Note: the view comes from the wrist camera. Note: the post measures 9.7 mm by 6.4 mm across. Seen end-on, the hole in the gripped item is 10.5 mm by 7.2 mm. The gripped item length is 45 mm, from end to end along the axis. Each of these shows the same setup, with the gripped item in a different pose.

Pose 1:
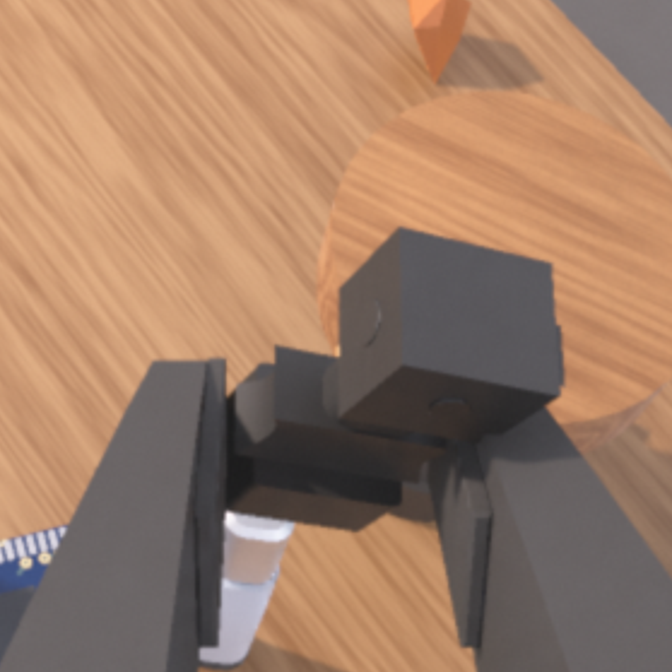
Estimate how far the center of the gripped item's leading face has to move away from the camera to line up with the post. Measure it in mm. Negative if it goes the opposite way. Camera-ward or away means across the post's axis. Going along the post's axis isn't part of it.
0.5
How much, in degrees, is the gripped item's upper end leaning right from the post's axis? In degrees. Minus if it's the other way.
15
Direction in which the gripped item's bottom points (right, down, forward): [-0.39, 0.33, 0.86]

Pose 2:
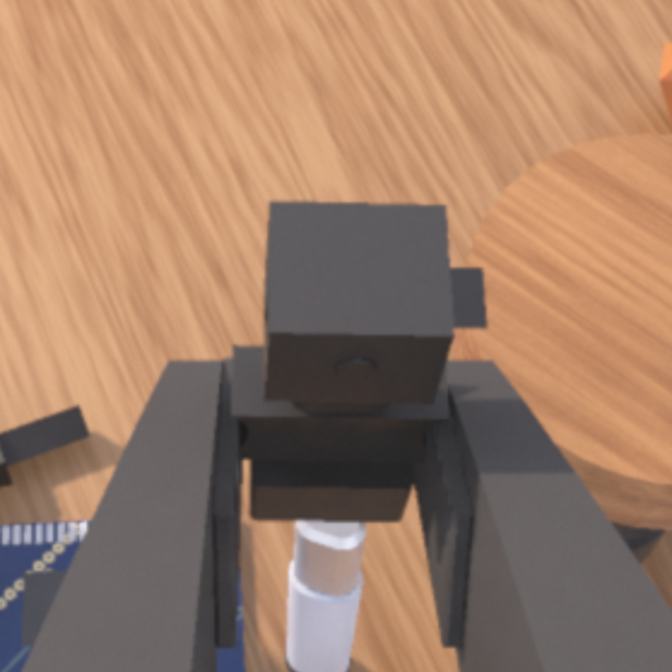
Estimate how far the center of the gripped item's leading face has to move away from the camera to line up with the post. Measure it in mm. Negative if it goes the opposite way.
-0.2
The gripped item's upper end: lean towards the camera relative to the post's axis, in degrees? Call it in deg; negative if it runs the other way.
0
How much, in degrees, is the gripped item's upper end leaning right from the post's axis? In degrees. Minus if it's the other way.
2
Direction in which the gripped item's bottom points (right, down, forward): [-0.04, 0.42, 0.91]

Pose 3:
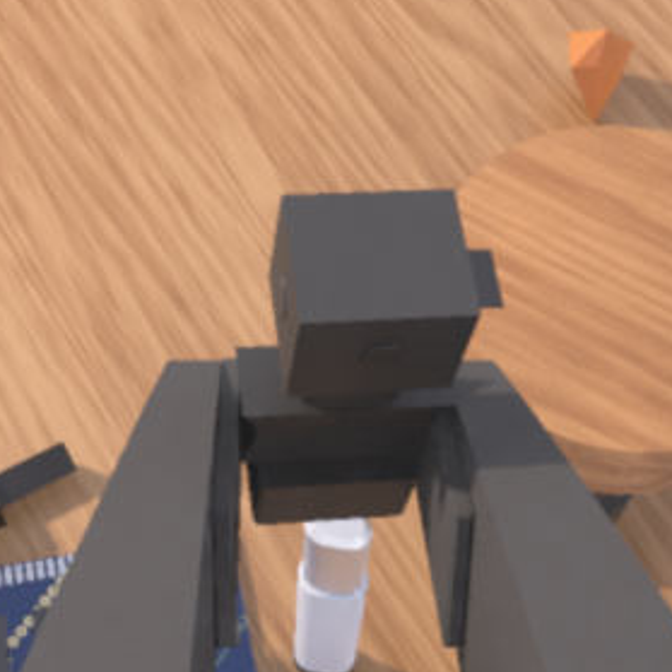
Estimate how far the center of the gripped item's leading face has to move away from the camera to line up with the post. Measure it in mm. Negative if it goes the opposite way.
4.0
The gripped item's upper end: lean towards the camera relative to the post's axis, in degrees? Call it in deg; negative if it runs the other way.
-2
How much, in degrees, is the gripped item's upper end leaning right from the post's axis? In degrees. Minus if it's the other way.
5
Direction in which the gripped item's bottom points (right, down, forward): [-0.09, 0.45, 0.89]

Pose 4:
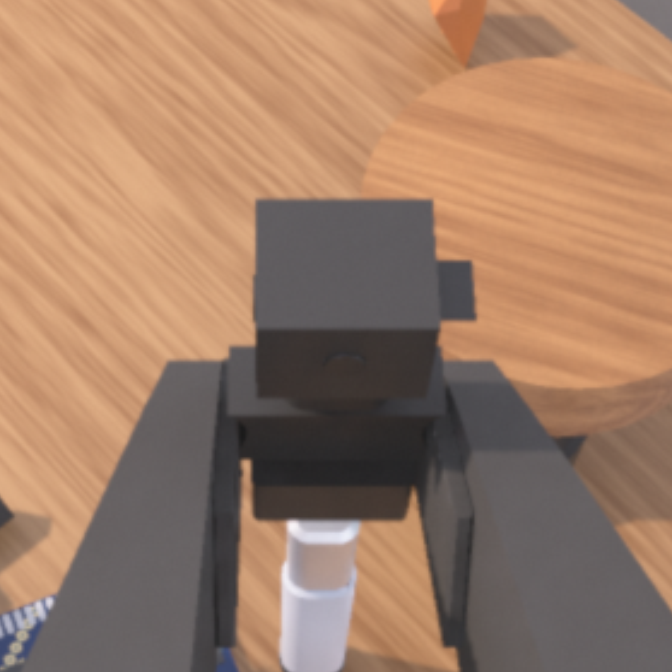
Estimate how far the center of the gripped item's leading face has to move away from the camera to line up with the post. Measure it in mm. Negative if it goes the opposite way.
0.0
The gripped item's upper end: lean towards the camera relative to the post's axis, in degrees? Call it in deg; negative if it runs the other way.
0
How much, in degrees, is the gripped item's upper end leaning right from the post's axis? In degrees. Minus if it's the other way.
0
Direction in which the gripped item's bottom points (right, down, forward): [0.00, 0.43, 0.90]

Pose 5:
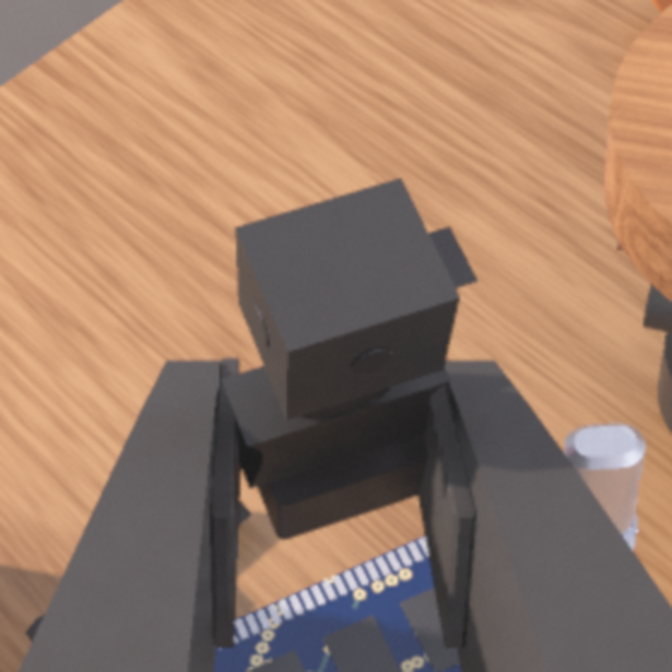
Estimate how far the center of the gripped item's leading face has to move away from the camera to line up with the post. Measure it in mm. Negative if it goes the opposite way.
2.6
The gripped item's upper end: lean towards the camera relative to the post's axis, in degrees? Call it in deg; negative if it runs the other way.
5
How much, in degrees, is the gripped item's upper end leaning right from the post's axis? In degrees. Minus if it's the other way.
8
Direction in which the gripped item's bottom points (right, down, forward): [0.00, 0.43, 0.90]

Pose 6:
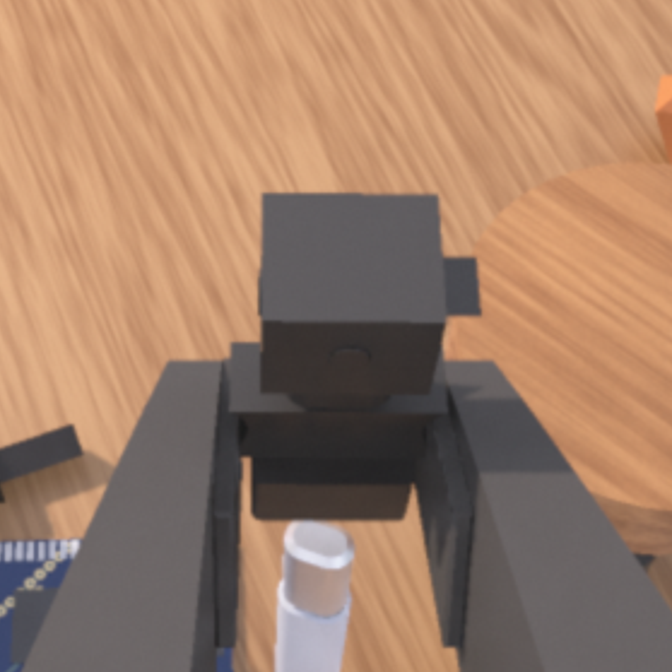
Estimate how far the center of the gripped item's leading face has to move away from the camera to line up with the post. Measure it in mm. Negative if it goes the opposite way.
-2.0
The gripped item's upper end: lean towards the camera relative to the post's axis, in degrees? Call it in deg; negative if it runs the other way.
0
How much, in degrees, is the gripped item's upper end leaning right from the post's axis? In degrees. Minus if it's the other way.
1
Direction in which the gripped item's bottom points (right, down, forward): [-0.02, 0.45, 0.89]

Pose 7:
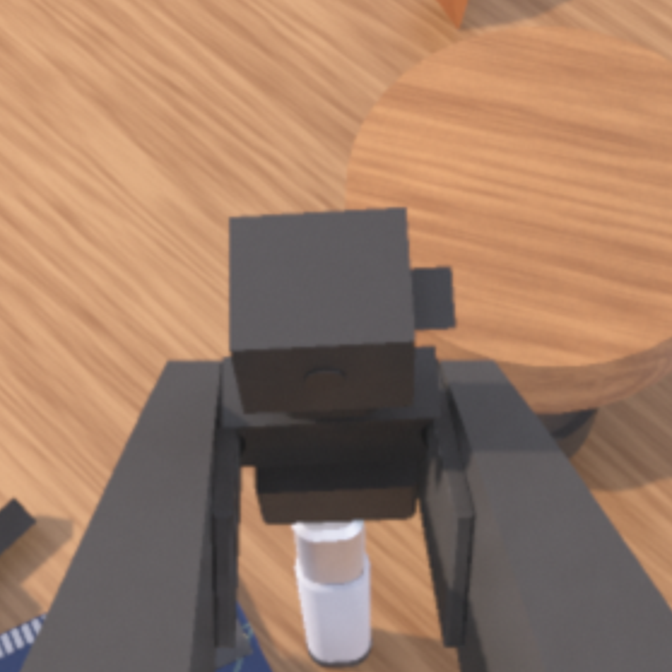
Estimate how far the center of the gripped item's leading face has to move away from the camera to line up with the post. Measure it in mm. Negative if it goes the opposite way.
-0.1
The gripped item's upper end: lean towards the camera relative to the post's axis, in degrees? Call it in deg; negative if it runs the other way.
0
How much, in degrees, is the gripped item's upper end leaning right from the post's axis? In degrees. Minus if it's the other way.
-1
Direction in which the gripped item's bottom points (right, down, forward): [0.08, 0.40, 0.91]

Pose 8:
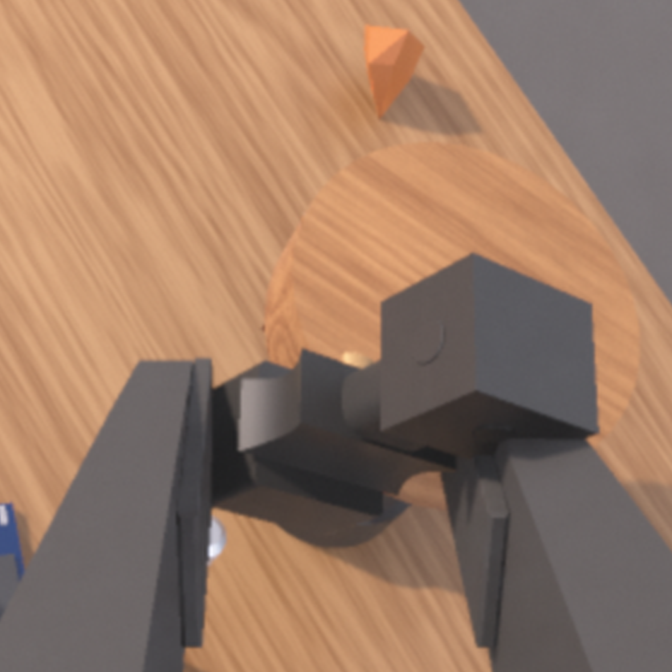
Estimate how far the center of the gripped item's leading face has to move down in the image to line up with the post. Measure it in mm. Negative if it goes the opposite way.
0.5
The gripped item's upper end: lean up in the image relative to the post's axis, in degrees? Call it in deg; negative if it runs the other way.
-3
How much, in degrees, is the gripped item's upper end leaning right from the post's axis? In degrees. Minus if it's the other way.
20
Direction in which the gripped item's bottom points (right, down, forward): [-0.59, 0.27, 0.76]
